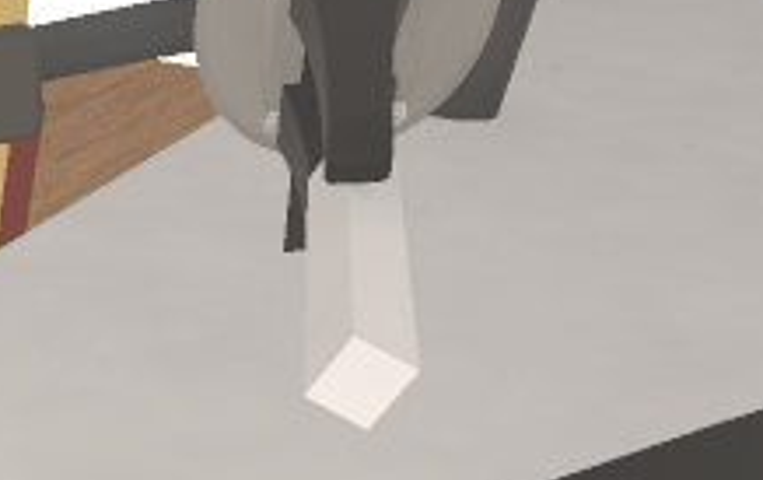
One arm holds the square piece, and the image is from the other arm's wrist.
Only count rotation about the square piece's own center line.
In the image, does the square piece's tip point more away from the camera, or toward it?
Toward
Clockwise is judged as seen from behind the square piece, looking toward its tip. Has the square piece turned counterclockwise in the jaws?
Yes
